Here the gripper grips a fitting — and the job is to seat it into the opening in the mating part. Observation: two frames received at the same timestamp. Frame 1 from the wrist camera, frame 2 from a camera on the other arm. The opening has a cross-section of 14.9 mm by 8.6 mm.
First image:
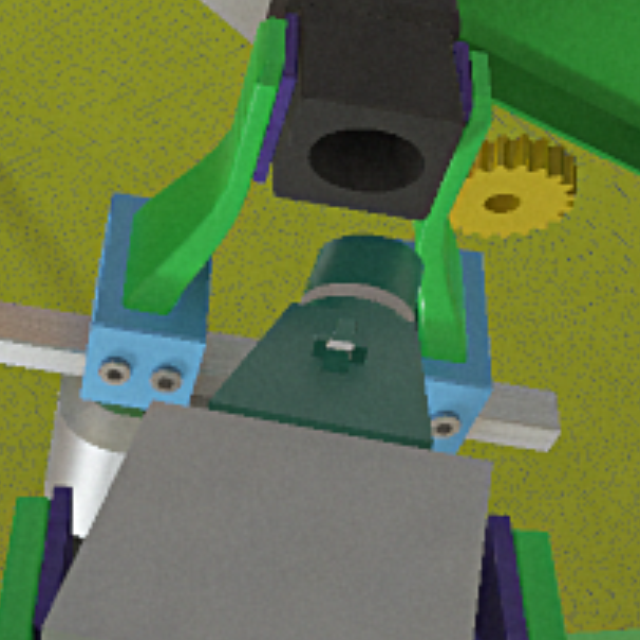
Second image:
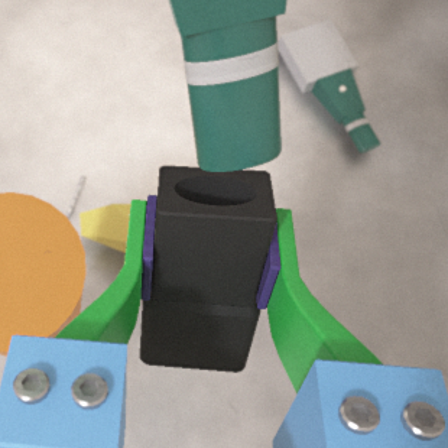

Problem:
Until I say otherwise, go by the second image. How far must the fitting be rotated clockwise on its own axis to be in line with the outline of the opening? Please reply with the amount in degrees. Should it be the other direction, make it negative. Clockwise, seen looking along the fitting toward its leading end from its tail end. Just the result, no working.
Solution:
7.5
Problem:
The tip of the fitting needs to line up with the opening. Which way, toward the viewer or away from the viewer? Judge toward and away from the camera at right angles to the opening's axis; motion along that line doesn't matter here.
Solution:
Away
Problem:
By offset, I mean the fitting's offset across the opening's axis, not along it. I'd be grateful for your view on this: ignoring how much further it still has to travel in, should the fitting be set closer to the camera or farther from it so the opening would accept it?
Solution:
farther
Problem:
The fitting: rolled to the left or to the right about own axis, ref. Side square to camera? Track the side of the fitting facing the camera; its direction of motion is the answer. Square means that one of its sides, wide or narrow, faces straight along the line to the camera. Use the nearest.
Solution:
Right
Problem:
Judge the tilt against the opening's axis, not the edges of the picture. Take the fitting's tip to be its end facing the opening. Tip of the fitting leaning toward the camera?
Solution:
Yes
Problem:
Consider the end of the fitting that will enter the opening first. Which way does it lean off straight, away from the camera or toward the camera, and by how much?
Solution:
Toward the camera, 6.3°
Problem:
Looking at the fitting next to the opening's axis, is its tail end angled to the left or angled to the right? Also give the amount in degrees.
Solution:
Left, 13.5°
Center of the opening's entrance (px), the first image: (366, 161)
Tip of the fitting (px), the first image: (371, 260)
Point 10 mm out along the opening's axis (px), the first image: (369, 206)
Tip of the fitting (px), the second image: (239, 159)
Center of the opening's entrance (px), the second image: (215, 190)
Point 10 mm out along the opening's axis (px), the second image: (223, 143)
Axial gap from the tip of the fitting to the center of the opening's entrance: 11 mm
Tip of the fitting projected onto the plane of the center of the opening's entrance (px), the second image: (229, 214)
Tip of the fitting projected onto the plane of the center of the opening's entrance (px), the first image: (367, 208)
